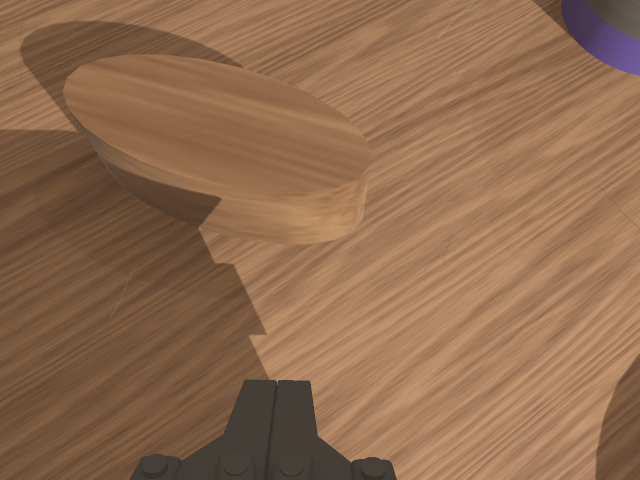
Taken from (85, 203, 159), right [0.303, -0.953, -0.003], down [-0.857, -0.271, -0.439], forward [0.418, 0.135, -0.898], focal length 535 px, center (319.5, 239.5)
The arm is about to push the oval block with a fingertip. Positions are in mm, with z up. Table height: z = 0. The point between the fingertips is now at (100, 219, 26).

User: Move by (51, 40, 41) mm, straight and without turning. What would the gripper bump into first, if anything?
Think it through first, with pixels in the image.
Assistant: Path of the gripper's tip: (278, 410) to (172, 98)
Height above the table: 26 mm to 67 mm
Nothing is in the way.
Answer: Nothing
